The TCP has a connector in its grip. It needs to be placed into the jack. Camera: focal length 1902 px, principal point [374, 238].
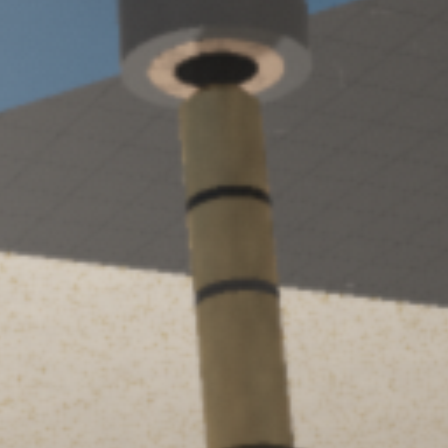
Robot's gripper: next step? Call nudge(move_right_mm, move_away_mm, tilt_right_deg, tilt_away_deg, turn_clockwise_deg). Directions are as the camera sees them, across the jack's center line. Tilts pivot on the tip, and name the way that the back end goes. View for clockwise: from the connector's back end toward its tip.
nudge(0.0, 0.1, -1, 2, 0)

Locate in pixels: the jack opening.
[216, 70]

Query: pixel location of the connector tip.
[218, 97]

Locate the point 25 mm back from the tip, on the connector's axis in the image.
[246, 403]

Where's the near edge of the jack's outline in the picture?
[215, 50]

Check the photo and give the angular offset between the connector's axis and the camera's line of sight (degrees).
63°

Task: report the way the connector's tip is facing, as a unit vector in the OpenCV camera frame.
[-0.11, -0.92, 0.38]

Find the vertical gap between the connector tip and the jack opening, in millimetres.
2.4 mm

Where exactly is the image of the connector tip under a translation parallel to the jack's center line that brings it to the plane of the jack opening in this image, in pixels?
[217, 69]
